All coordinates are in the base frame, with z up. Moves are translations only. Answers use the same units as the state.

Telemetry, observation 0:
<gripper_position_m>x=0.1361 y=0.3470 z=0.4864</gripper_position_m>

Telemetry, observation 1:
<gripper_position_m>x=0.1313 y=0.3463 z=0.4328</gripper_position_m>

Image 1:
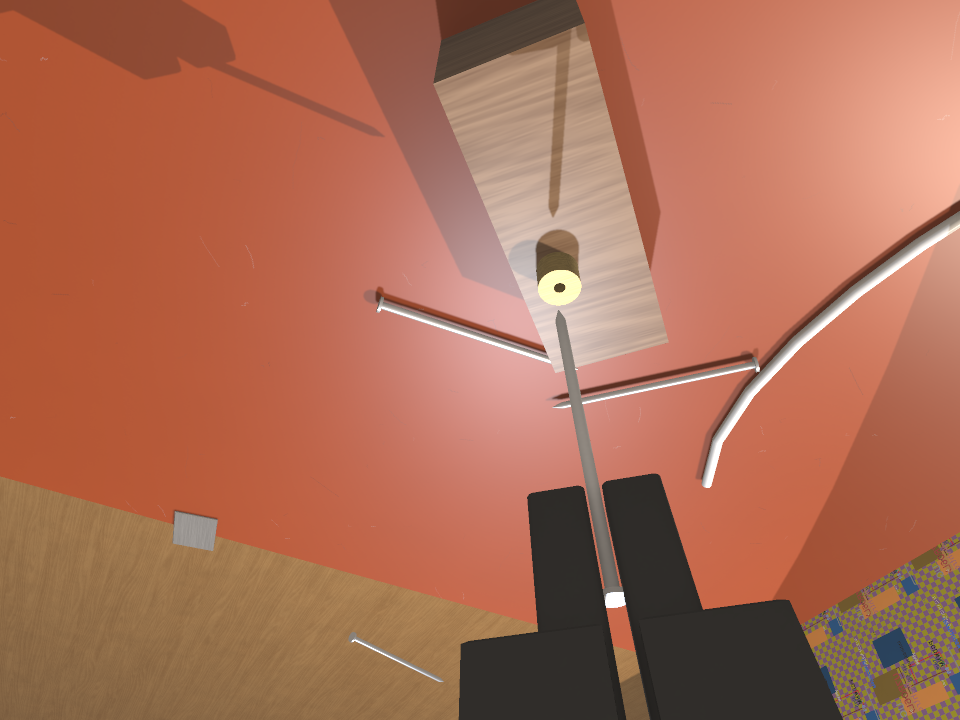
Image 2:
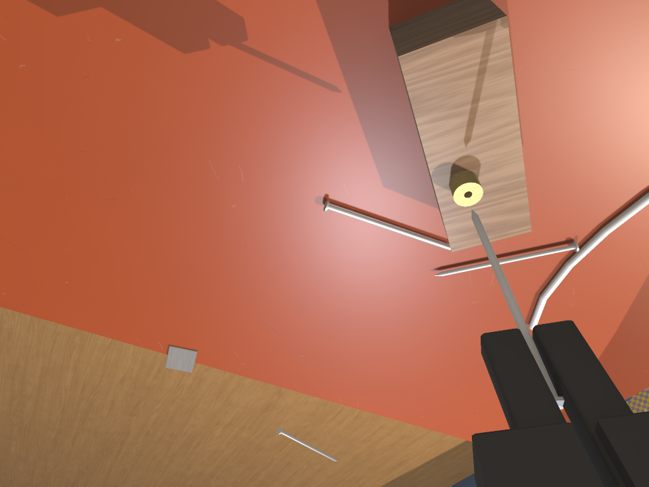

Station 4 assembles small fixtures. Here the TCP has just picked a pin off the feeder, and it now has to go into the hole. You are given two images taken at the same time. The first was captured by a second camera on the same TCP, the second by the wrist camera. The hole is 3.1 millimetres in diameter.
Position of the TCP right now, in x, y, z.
x=0.1313 y=0.3463 z=0.4328

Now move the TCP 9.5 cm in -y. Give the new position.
x=0.1313 y=0.2513 z=0.4328

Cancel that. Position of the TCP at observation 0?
x=0.1361 y=0.3470 z=0.4864
